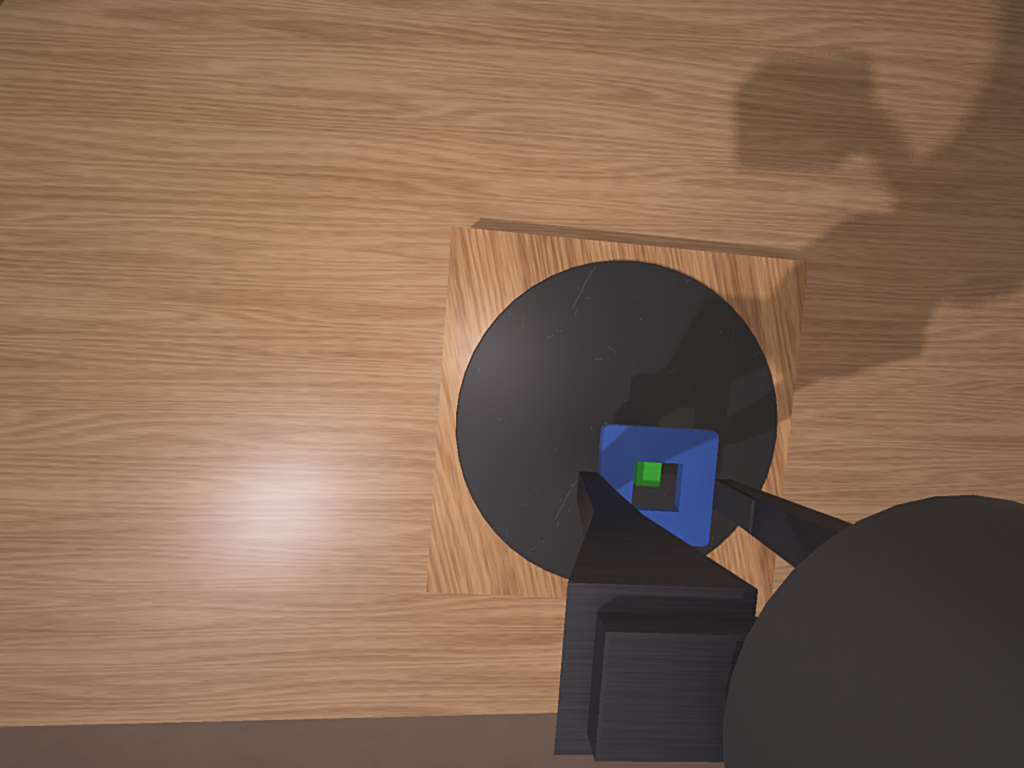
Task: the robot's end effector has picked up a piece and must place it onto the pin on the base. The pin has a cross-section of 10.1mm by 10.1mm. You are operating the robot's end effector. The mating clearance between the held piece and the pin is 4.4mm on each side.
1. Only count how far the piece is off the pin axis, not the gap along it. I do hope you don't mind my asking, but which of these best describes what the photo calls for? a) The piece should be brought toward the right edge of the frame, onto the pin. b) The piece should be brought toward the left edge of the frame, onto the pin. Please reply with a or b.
a
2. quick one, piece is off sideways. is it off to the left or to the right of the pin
to the left
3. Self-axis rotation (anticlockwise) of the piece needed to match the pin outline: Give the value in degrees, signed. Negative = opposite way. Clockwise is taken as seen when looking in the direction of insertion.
0
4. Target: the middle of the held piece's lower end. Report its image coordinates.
[652, 483]
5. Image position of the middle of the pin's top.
[648, 474]
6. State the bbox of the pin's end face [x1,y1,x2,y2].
[636, 461, 661, 486]
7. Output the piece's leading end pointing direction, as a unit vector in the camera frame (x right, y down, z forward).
[-0.07, -0.06, 1.00]
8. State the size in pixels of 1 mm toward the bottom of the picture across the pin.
2.4
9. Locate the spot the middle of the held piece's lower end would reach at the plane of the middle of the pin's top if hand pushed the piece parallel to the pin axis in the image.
[641, 474]
